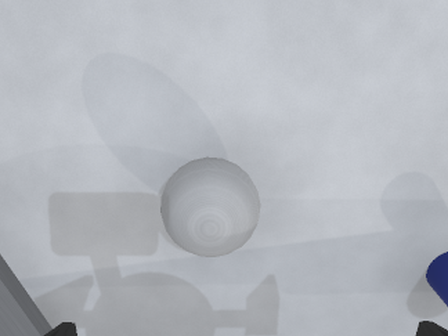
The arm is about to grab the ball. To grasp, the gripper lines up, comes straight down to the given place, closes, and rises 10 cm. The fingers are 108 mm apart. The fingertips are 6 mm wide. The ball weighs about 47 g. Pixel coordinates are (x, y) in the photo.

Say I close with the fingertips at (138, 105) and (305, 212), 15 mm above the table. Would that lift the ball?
No
